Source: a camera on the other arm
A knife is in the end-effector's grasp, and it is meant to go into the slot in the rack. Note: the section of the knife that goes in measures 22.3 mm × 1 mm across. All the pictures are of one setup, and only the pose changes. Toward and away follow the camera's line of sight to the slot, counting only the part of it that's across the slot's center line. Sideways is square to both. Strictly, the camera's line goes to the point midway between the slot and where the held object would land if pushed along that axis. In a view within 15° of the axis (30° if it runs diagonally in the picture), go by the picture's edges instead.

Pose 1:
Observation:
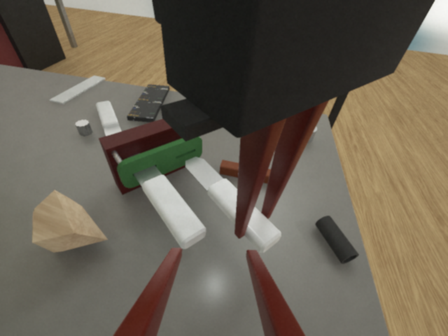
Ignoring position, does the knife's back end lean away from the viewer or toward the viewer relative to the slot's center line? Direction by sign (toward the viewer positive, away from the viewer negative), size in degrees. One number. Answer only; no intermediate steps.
0
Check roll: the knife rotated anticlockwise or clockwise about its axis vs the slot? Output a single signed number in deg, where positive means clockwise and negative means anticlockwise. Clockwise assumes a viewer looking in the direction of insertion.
0
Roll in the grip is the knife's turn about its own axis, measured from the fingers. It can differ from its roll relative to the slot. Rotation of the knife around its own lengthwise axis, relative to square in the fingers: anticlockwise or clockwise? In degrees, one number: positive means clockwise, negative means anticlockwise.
0
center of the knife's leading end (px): (190, 158)

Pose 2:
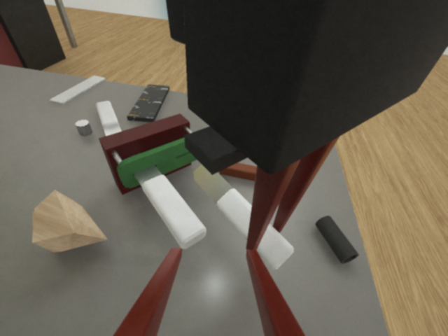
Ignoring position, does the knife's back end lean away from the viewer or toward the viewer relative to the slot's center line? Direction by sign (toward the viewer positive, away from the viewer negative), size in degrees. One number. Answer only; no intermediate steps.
-2
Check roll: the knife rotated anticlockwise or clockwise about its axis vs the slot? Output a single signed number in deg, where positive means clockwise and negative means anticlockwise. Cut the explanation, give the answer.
-30
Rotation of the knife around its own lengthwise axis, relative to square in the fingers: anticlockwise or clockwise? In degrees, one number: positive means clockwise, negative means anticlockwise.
-30
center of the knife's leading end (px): (197, 167)

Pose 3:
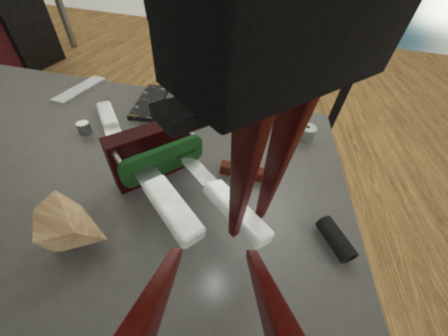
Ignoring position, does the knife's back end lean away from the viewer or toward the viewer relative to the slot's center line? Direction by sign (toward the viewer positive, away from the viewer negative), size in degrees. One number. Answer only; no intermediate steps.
0
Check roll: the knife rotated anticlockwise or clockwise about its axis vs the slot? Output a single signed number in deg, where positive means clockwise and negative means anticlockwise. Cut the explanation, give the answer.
+21
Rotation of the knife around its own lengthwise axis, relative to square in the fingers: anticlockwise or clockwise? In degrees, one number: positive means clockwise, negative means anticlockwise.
+21
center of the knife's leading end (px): (186, 158)

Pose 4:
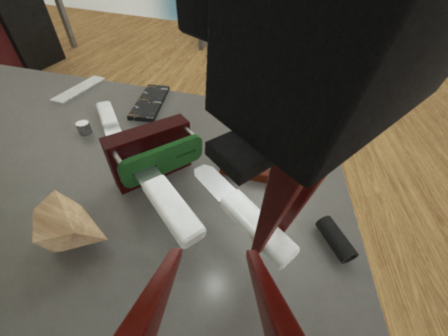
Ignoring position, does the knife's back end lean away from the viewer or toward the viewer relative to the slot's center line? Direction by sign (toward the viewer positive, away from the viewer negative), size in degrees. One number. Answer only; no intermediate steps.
-3
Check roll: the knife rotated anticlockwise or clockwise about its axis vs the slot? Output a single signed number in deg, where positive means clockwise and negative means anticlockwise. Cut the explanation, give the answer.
0
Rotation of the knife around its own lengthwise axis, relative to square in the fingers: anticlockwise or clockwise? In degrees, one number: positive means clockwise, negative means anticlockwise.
0
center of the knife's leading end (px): (199, 166)
